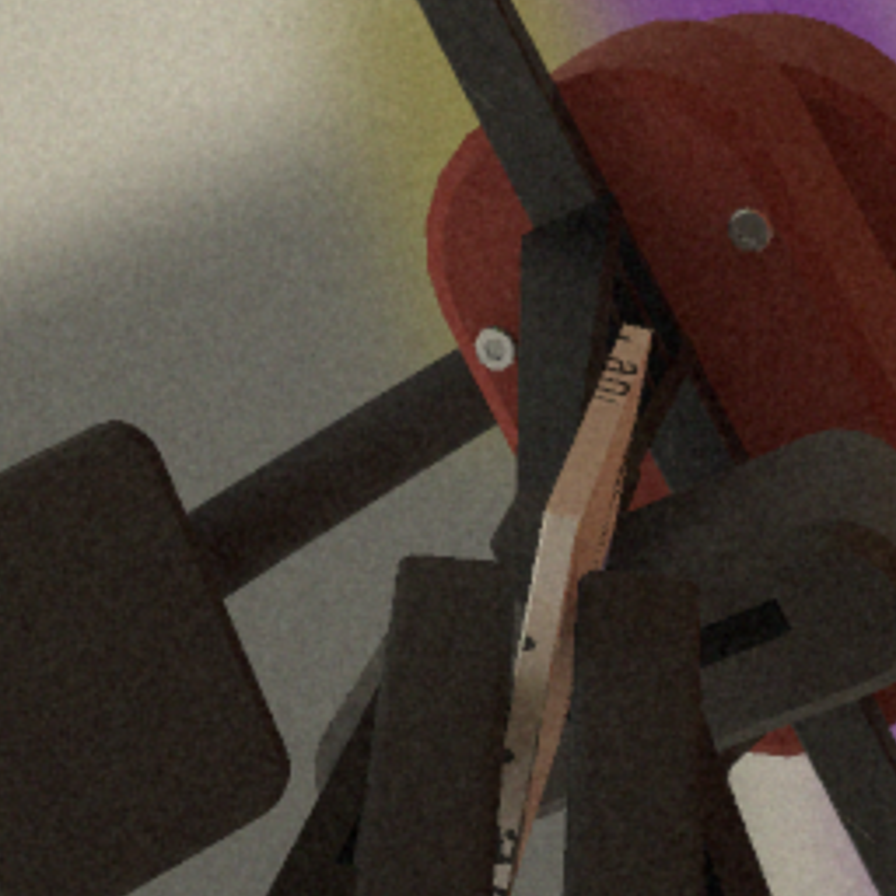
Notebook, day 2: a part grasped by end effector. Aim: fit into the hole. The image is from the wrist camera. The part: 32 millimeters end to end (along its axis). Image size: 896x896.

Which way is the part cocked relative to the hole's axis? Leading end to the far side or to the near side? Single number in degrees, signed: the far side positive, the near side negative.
-1
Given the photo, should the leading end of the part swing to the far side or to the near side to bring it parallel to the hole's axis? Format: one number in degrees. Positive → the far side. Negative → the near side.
1
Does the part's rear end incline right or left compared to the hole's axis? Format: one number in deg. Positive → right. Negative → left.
1
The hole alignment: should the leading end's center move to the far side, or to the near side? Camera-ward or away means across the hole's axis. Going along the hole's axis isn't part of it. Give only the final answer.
far side
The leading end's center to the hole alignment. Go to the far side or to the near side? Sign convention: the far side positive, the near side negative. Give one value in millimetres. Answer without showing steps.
14
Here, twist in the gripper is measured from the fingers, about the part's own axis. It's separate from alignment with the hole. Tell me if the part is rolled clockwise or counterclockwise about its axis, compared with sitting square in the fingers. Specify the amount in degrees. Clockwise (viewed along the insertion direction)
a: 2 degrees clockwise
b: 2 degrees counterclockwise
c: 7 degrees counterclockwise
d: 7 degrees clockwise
d
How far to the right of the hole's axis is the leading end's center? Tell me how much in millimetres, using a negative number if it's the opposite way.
-7
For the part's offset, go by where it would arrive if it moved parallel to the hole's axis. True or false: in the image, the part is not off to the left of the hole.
False
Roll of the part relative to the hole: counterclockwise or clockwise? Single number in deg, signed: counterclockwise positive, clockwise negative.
51
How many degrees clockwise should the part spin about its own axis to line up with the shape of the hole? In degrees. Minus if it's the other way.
51
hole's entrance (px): x=638, y=673
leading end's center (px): x=609, y=476
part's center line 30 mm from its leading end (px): x=532, y=691
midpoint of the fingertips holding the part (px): x=545, y=598
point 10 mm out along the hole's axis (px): x=617, y=743
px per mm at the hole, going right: 13.6
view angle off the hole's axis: 29 degrees
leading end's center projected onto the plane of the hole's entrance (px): x=610, y=474
